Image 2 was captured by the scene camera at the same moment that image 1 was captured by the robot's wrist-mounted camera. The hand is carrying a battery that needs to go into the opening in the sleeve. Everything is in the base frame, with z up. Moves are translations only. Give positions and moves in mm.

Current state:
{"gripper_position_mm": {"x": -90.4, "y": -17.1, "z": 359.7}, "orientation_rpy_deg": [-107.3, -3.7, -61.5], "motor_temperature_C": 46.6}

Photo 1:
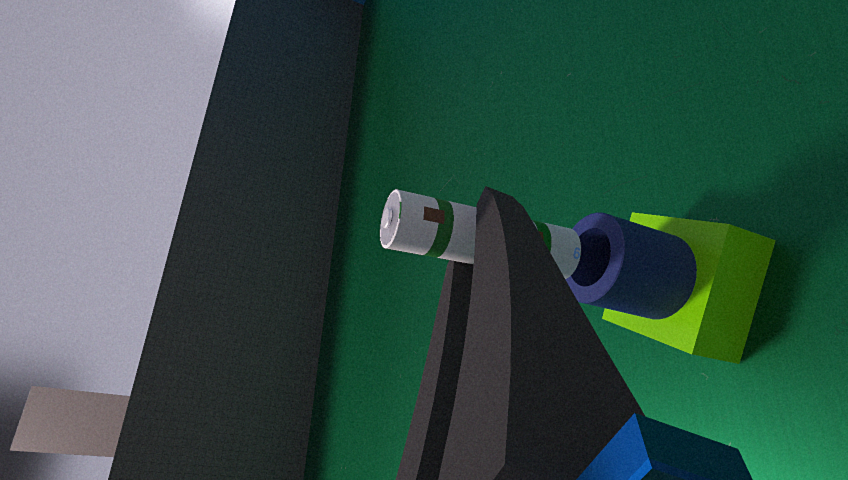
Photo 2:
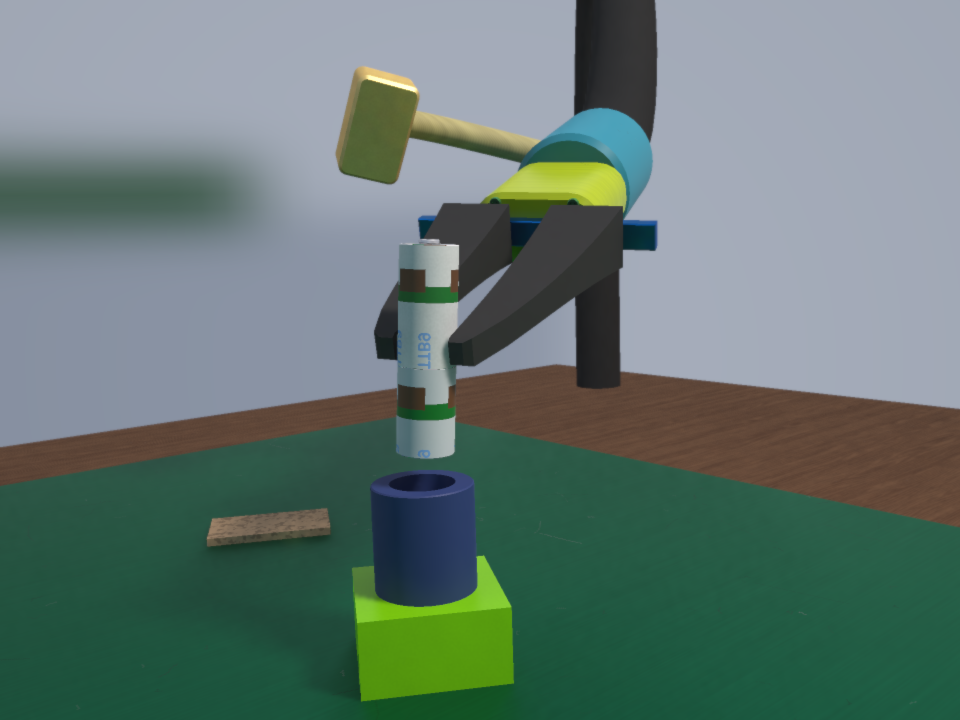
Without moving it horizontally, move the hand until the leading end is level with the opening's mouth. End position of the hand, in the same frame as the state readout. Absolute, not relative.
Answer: {"x": -90.4, "y": -17.1, "z": 349.9}

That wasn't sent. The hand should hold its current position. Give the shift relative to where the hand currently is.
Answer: {"x": 0.0, "y": 0.0, "z": 0.0}
